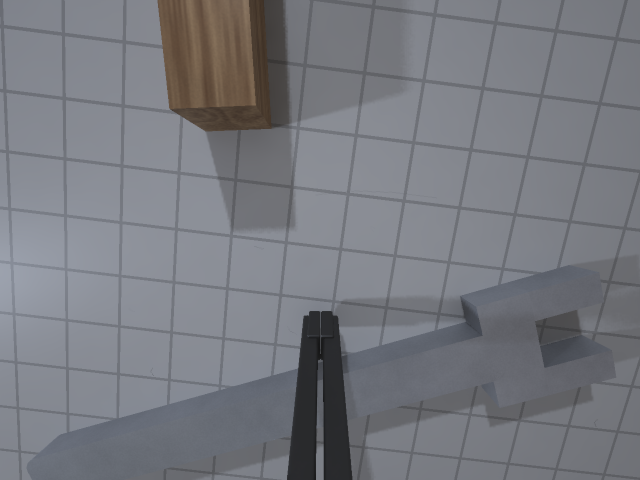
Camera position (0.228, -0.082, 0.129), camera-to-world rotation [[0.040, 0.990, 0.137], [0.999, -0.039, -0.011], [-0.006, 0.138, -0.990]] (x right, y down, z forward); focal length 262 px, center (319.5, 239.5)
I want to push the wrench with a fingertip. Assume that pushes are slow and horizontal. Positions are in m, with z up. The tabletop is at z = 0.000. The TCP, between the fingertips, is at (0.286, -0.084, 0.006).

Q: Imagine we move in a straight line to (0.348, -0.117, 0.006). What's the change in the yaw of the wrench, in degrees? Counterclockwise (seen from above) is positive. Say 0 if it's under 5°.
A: 13

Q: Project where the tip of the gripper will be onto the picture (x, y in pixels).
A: (263, 435)

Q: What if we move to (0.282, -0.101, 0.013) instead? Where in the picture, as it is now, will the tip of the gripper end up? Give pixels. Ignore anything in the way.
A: (285, 322)

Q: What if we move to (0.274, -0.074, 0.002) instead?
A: (340, 295)

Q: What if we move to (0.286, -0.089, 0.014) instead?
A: (310, 329)
